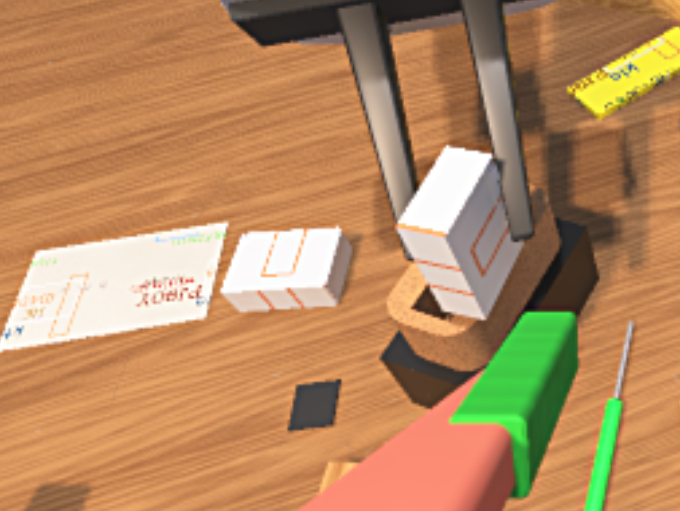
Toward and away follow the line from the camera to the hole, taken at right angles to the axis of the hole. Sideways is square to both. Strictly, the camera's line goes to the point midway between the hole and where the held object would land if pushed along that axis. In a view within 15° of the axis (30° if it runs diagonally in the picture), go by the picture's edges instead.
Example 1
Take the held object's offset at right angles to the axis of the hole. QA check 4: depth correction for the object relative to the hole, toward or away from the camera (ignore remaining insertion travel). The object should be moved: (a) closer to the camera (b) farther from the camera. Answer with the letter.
b
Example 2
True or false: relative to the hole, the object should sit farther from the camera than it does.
True
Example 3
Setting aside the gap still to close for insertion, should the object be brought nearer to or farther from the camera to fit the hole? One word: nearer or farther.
farther
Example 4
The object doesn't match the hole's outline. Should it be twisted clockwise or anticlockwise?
clockwise
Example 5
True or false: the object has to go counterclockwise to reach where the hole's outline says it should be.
False.
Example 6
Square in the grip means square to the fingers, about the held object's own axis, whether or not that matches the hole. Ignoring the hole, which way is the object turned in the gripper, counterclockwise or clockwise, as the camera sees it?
It's turned clockwise in the gripper.
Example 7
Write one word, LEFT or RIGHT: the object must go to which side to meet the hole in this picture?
LEFT
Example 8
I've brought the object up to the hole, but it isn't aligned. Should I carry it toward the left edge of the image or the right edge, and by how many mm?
The left edge, 8.9 mm
